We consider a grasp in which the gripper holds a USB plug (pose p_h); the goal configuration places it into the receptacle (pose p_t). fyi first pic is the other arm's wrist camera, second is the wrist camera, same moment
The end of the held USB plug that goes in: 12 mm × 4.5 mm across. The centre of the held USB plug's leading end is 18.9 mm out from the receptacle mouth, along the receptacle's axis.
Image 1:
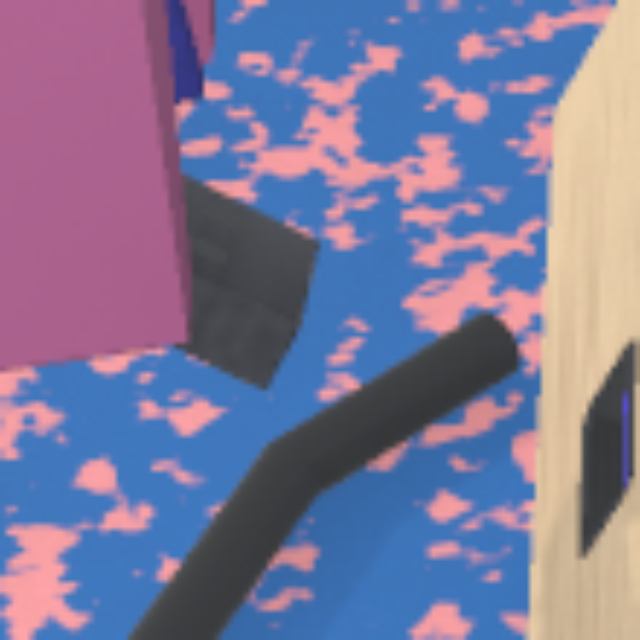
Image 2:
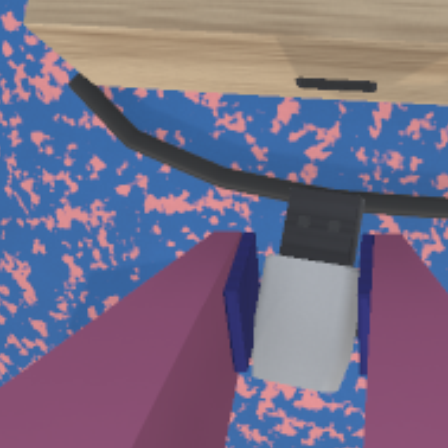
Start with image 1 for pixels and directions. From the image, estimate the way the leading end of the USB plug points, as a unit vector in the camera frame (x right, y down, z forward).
[0.88, 0.42, 0.24]
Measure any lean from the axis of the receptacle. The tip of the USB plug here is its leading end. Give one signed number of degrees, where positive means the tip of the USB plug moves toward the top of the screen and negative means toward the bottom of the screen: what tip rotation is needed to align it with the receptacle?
3
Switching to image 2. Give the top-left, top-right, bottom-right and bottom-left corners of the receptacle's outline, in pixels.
(299,79), (371,82), (372,90), (302,87)
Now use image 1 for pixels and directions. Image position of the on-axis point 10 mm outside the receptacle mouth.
(443,378)
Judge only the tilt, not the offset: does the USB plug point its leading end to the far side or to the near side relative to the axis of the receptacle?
near side
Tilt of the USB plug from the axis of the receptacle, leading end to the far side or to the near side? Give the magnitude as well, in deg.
near side, 5°
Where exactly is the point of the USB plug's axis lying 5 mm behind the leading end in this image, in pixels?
(209,273)
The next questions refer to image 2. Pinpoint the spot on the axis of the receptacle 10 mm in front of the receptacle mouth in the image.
(332,141)
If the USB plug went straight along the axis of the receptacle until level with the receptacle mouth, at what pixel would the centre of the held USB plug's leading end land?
(336,84)
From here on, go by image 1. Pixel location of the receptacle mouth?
(607,447)
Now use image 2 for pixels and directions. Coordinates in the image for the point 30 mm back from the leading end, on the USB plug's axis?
(298,368)
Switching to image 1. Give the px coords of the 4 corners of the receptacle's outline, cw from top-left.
(629,351), (626,484), (585,546), (590,412)
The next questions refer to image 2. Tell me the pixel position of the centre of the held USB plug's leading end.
(328,192)
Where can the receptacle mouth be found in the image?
(336,84)
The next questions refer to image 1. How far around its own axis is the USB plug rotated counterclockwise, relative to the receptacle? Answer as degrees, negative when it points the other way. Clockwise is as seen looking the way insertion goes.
11
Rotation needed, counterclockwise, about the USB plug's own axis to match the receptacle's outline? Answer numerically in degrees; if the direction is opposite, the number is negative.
-11
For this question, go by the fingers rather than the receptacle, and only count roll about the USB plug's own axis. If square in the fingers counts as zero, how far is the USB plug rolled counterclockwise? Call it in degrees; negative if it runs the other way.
11
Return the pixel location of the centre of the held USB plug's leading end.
(294,315)
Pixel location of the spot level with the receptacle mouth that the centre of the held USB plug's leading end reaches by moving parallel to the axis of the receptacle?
(608,446)
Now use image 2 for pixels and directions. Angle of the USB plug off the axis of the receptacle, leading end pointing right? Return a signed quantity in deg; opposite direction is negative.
6
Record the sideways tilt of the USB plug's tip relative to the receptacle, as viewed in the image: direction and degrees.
Right, 6°
